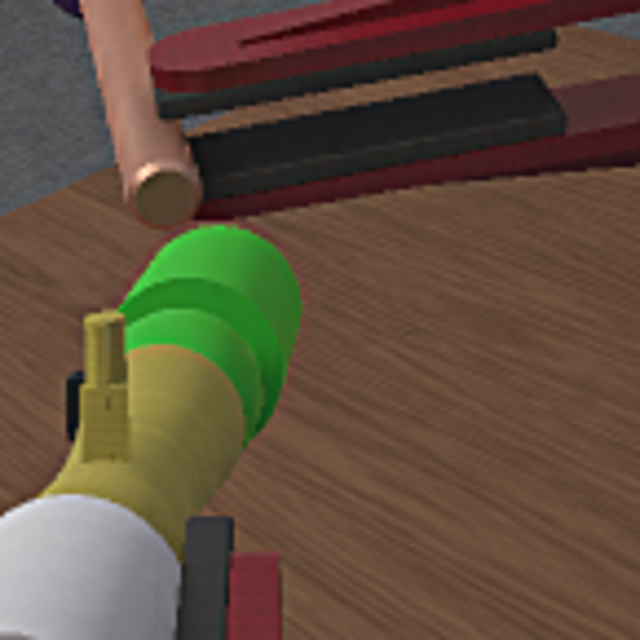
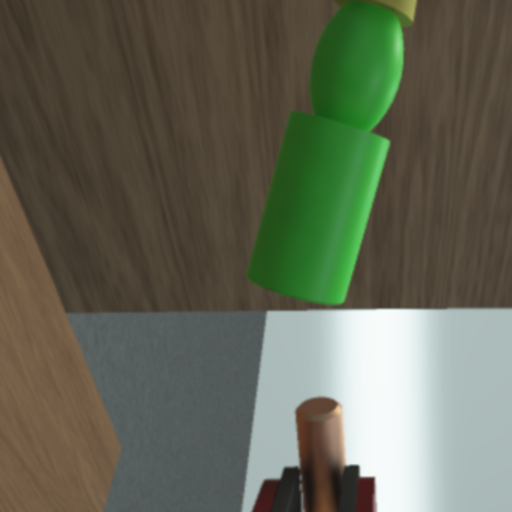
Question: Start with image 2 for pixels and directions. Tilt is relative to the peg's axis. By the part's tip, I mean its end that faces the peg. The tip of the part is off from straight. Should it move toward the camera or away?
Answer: away
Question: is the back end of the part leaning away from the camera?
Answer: yes
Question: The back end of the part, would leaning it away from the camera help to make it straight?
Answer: No
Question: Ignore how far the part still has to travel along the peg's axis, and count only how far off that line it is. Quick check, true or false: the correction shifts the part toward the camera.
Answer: False
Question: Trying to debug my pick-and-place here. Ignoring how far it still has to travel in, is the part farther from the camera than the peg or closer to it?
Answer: Closer
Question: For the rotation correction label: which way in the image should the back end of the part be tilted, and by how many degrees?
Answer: Left, 20°
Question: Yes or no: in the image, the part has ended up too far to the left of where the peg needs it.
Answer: Yes
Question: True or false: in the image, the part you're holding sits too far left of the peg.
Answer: True
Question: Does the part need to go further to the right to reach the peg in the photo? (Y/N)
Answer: Y
